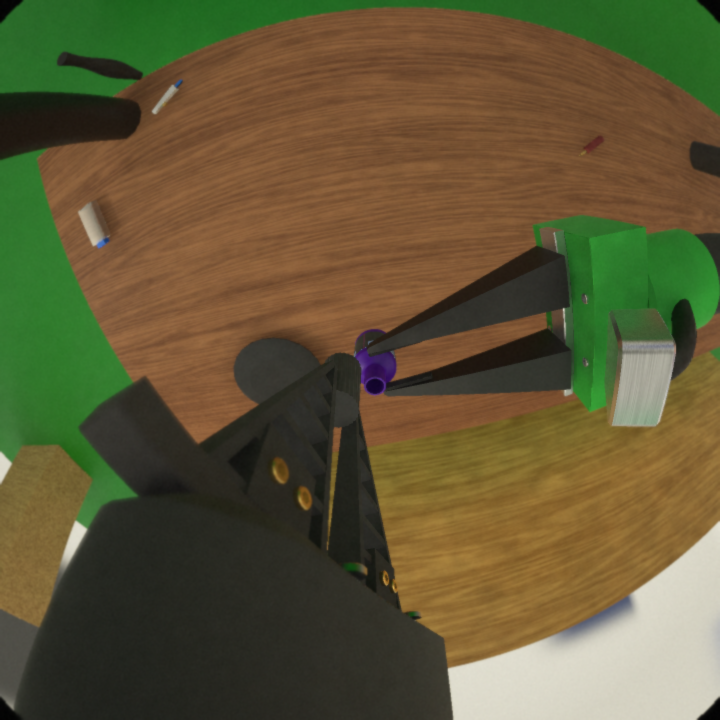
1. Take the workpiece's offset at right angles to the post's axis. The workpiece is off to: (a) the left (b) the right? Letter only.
a

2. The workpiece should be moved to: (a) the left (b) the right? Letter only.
b

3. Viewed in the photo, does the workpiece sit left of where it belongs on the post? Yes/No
Yes

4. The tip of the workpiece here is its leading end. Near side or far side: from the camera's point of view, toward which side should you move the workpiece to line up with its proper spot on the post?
Far side

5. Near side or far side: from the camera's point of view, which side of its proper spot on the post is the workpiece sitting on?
Near side
